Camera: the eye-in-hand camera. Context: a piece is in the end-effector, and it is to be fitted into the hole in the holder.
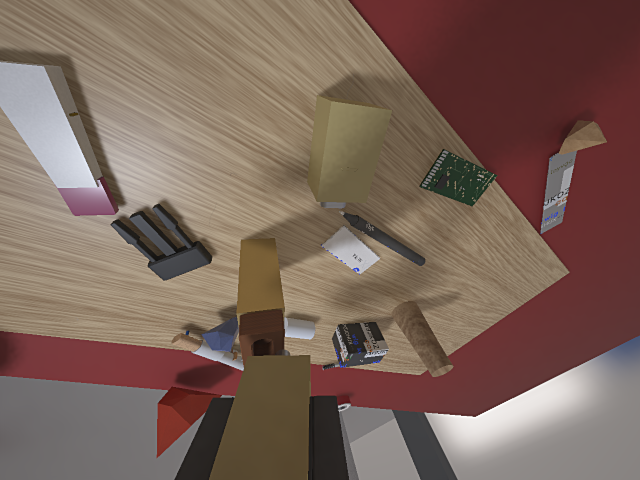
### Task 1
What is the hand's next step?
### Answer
Tilt the piece's tail end 13 degrees right and 13 degrees away from the camera, pivoting on its tip. Roll it 4 degrees clockwise, as seen from its tail end. Shift the piece 8.5 mm left and 3.5 mm towards the camera. Then slide it straight in.
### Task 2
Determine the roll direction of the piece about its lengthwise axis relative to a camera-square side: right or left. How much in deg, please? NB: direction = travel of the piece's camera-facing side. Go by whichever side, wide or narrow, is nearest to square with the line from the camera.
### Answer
9 degrees left
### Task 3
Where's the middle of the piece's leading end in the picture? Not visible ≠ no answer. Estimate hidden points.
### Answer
(283, 361)
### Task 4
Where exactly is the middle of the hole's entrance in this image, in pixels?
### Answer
(263, 350)
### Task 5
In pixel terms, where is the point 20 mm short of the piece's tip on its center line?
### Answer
(276, 408)
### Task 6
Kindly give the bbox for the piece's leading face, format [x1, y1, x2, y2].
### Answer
[275, 349, 291, 372]
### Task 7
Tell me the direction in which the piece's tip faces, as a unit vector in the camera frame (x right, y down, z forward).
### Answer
[-0.02, -0.39, 0.92]
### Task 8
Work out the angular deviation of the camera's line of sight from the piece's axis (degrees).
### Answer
51
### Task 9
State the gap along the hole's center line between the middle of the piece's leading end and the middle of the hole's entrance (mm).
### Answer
4.8
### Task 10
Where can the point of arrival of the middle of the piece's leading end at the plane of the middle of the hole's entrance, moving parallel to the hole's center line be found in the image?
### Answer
(282, 351)
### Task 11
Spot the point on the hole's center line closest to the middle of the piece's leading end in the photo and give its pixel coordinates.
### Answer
(263, 361)
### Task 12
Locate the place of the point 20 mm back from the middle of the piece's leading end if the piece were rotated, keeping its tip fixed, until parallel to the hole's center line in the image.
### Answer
(289, 413)
